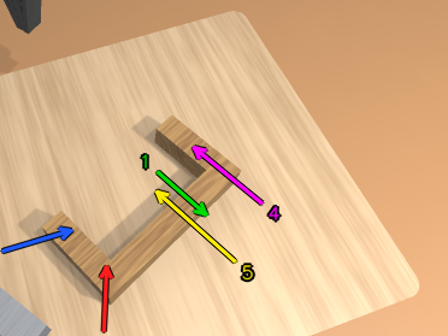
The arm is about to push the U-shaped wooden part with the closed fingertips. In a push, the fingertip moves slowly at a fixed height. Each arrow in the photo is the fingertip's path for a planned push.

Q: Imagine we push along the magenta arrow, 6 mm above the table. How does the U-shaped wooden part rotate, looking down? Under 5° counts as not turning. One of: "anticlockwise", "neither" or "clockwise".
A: anticlockwise

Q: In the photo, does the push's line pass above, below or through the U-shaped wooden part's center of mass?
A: Above it

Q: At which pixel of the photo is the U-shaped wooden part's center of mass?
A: [153, 213]

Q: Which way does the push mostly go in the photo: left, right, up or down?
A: left

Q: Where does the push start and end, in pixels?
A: From [261, 202] to [194, 148]
